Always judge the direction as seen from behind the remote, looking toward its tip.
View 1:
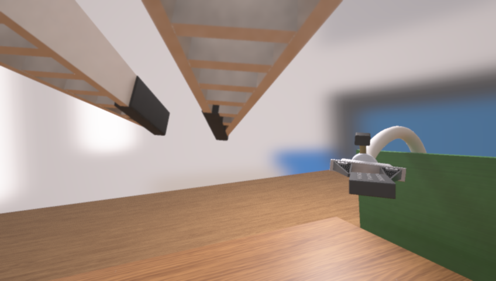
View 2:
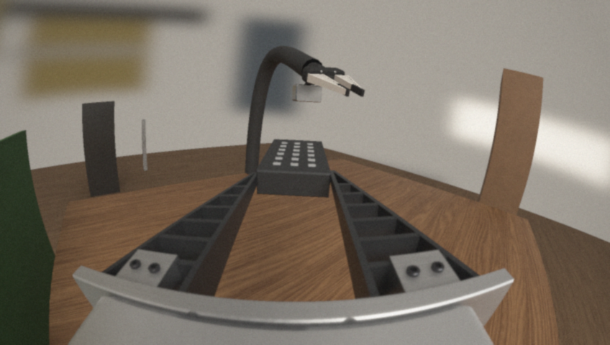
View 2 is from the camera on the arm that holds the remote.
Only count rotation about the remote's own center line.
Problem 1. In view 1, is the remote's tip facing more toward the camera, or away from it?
Toward
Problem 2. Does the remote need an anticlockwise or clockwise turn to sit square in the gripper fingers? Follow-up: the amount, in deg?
4 deg anticlockwise
